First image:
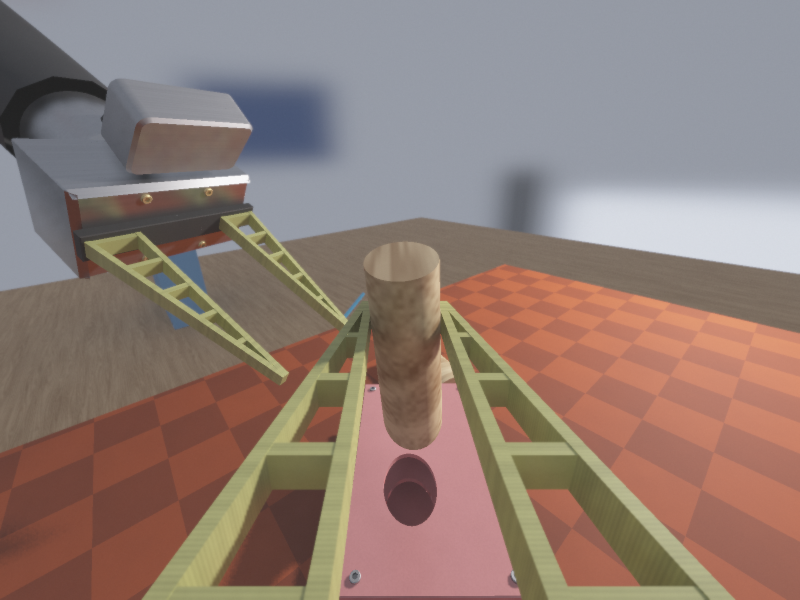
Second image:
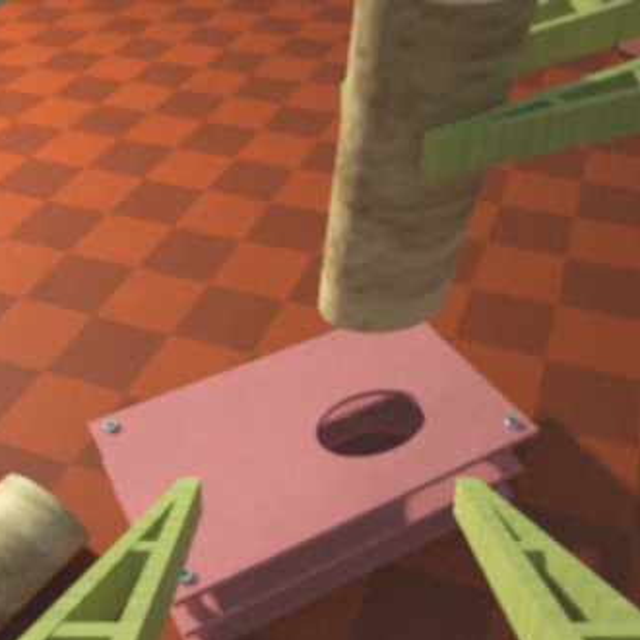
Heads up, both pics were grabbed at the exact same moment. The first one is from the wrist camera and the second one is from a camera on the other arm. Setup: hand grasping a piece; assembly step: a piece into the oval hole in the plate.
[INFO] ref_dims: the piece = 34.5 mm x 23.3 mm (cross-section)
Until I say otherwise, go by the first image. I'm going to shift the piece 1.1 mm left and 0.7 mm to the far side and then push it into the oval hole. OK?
Not yet. Tilt the piece's upper end 3° right and 4° to the far side, pivoting on its tip. Then make that move, and push it straight in.
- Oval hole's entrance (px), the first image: (410, 485)
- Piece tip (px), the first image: (412, 412)
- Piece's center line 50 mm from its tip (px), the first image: (404, 302)
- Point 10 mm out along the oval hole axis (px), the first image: (409, 469)
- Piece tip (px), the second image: (384, 298)
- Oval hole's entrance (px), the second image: (371, 421)
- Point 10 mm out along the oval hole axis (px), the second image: (374, 397)
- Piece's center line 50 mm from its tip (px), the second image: (432, 76)
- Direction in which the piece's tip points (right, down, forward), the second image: [-0.08, 0.62, 0.78]
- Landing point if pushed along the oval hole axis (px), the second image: (371, 418)
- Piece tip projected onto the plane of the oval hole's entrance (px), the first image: (412, 487)
